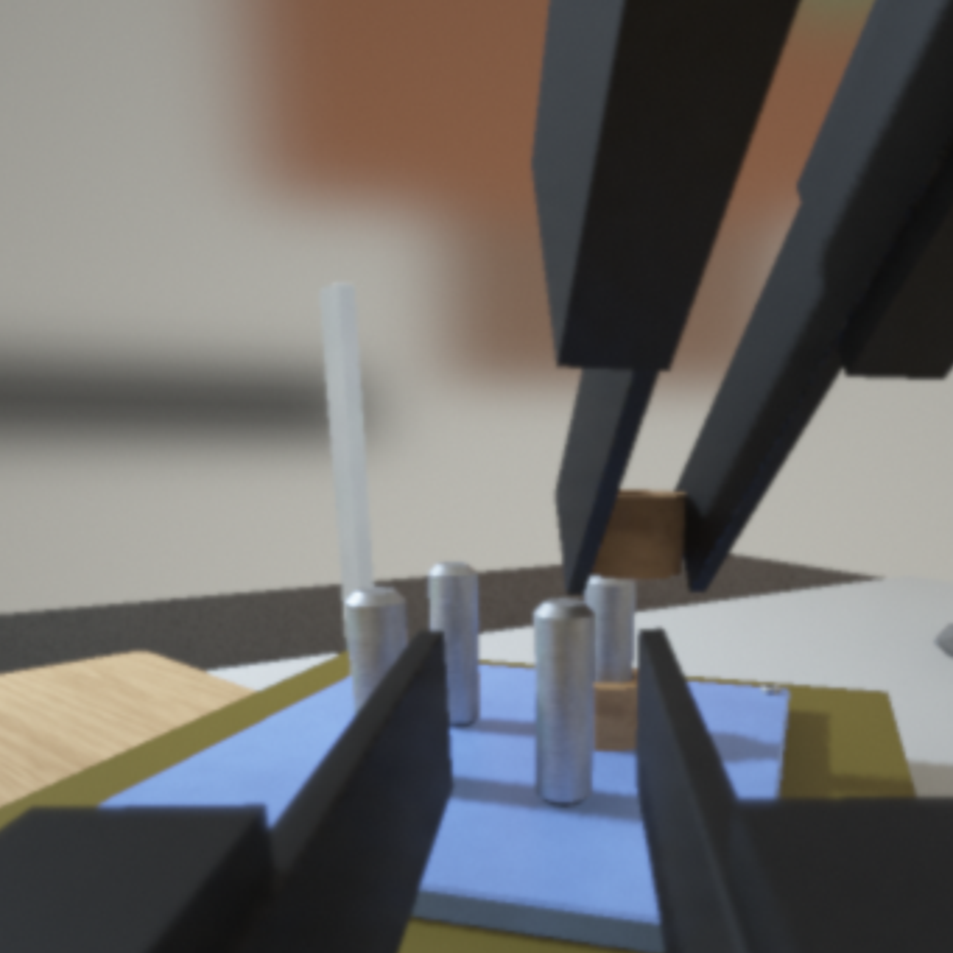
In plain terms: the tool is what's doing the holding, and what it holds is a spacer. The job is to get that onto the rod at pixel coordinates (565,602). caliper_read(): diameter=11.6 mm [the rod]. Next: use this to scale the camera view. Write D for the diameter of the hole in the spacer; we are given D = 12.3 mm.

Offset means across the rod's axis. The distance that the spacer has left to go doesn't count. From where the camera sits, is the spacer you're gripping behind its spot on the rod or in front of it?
Behind
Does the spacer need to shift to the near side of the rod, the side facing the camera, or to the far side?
near
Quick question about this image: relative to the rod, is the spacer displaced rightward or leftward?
It's displaced rightward.
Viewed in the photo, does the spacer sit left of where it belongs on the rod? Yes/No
No
